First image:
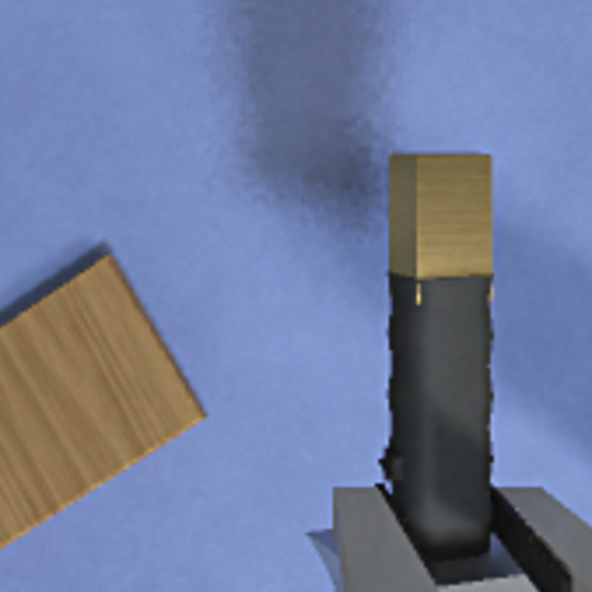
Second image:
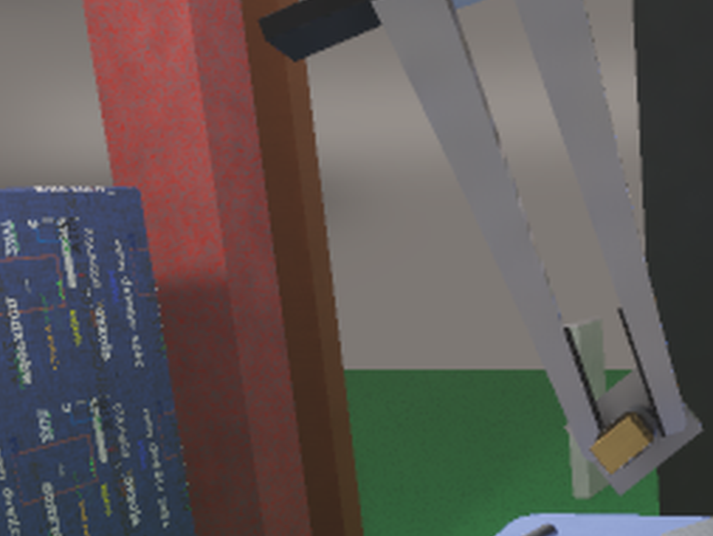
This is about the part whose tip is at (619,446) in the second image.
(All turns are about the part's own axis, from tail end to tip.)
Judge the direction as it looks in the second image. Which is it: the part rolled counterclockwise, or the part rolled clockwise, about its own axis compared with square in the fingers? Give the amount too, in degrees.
Counterclockwise, 20°

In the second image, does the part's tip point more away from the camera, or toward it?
Toward

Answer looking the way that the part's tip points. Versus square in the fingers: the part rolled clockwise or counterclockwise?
Clockwise
